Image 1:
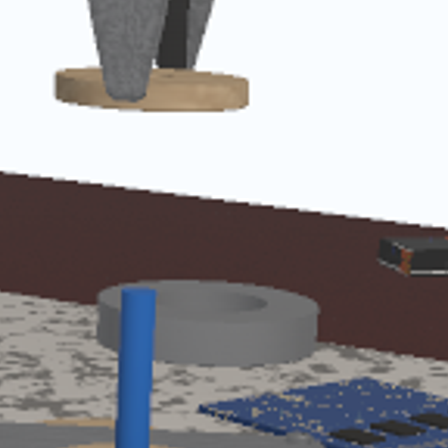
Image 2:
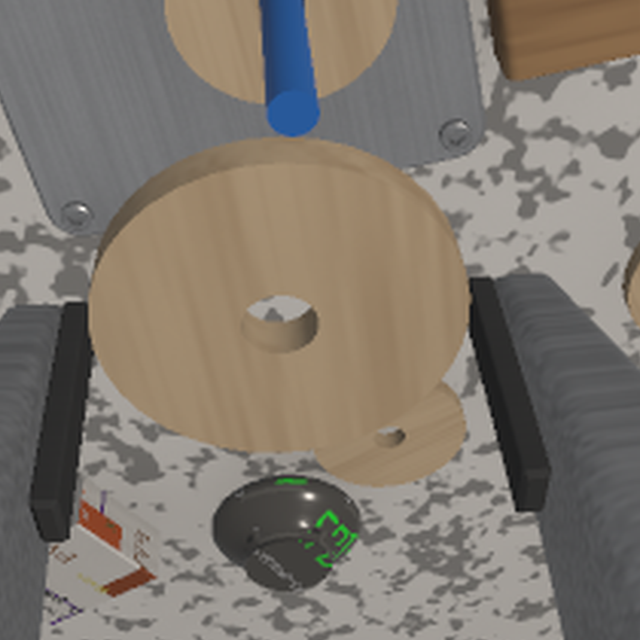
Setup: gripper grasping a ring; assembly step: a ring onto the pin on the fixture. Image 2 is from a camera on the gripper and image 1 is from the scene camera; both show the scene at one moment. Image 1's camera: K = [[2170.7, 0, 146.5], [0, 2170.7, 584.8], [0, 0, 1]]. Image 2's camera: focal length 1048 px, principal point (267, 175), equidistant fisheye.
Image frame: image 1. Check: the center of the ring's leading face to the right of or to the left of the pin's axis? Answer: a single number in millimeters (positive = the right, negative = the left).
0.6

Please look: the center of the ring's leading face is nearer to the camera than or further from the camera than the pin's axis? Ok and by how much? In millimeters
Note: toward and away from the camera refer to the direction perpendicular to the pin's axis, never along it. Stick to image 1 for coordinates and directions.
Further, 3.0 mm

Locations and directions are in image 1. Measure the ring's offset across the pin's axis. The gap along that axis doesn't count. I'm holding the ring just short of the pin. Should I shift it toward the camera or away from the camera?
I should shift it toward the camera.

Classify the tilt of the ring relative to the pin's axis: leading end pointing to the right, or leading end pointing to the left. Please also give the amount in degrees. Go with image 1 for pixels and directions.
0°
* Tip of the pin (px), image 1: (139, 290)
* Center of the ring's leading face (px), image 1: (151, 101)
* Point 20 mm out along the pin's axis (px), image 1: (144, 177)
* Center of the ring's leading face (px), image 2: (278, 293)
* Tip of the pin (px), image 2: (293, 113)
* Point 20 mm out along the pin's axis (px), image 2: (303, 212)
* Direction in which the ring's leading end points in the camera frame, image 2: [-0.03, -0.55, 0.83]
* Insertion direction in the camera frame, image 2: [-0.03, -0.54, 0.84]
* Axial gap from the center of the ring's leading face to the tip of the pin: 32.6 mm
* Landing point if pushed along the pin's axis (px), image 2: (266, 115)
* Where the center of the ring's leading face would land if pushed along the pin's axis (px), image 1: (142, 287)
